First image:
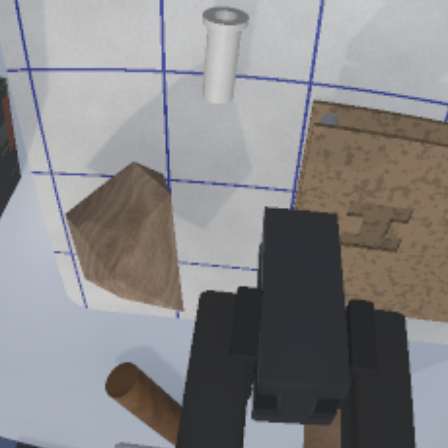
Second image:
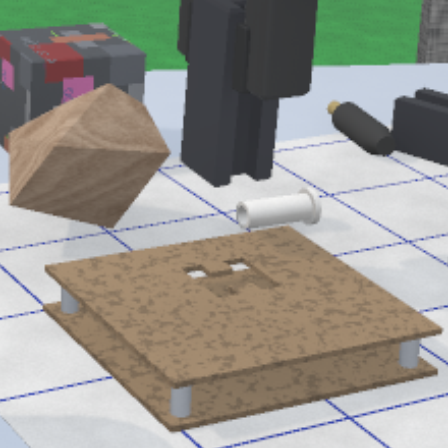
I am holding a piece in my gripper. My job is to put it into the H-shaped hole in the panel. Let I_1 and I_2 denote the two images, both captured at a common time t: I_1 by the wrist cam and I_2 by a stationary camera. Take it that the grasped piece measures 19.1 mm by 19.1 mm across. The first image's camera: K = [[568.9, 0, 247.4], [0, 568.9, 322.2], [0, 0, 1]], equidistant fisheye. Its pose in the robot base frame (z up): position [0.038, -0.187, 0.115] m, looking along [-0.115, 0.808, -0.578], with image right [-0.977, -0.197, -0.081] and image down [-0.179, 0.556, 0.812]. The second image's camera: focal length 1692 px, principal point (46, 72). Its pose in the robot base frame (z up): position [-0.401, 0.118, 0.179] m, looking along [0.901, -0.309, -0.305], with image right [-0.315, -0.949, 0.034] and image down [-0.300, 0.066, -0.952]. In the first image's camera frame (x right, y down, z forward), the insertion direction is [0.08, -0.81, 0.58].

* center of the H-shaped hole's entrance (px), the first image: (374, 227)
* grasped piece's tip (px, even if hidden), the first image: (296, 232)
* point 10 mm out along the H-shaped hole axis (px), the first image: (376, 250)
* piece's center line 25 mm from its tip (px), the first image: (297, 305)
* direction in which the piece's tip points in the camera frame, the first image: [0.04, -0.82, 0.57]
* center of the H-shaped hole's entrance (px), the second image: (230, 276)
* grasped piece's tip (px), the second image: (225, 172)
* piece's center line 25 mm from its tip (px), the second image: (232, 90)
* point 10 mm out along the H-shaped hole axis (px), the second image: (233, 243)
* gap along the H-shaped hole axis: 19 mm
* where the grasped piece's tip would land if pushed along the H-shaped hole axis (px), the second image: (220, 234)
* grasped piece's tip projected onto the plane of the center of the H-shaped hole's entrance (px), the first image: (297, 186)
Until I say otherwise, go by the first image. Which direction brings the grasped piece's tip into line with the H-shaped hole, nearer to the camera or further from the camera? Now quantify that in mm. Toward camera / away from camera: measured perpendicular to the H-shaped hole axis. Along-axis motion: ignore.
18 mm further
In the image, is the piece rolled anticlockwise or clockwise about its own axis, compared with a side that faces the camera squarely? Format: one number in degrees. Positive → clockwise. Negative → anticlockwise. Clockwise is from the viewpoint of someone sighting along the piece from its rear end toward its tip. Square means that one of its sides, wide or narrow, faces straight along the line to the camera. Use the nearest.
8.9
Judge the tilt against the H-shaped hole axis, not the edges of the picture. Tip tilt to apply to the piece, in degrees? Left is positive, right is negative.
-2.2°
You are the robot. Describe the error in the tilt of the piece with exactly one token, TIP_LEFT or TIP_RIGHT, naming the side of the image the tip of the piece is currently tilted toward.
TIP_LEFT
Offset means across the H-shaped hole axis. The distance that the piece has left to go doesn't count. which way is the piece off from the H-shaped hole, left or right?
left
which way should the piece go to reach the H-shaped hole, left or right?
right
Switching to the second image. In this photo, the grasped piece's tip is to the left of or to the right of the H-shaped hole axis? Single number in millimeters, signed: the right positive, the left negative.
-4
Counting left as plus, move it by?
-4 mm
